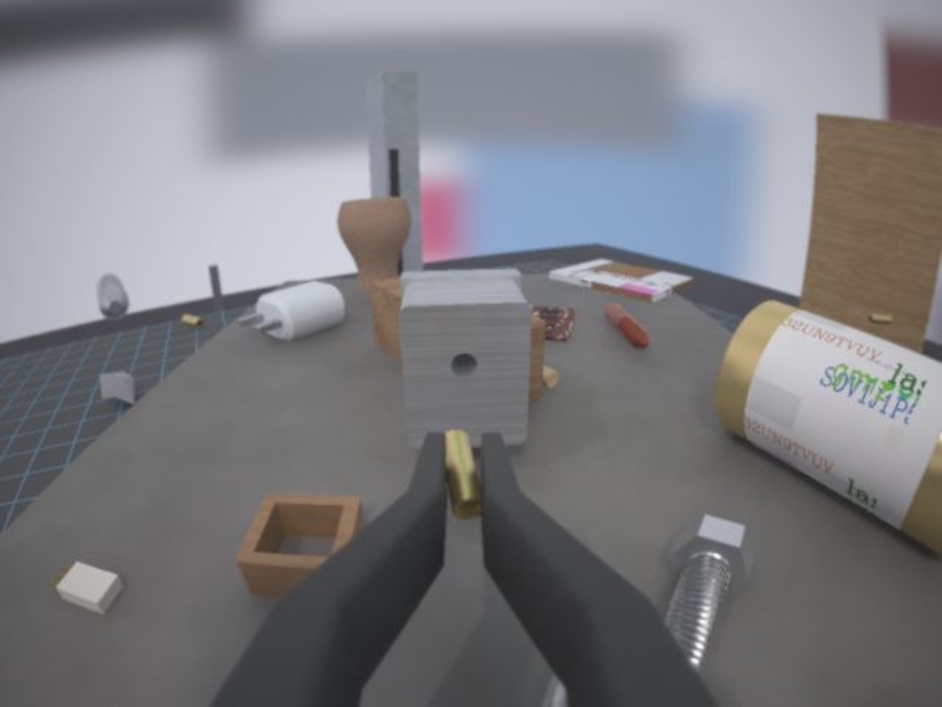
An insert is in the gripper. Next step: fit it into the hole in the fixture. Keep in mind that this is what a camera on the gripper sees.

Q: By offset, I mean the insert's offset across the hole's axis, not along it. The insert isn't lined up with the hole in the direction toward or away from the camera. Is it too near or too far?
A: Too far
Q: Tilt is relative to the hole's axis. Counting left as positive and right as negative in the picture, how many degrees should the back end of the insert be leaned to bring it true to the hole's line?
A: 5°
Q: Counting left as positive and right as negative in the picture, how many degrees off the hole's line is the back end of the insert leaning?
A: -5°
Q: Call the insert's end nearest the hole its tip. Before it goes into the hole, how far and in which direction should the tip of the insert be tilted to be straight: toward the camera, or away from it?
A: 7° away from the camera
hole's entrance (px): [464, 365]
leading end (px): [454, 441]
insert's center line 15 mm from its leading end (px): [463, 484]
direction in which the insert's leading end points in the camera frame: [-0.14, -0.47, 0.87]
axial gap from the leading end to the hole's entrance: 31 mm
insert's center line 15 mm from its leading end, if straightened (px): [456, 478]
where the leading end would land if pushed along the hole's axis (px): [451, 385]
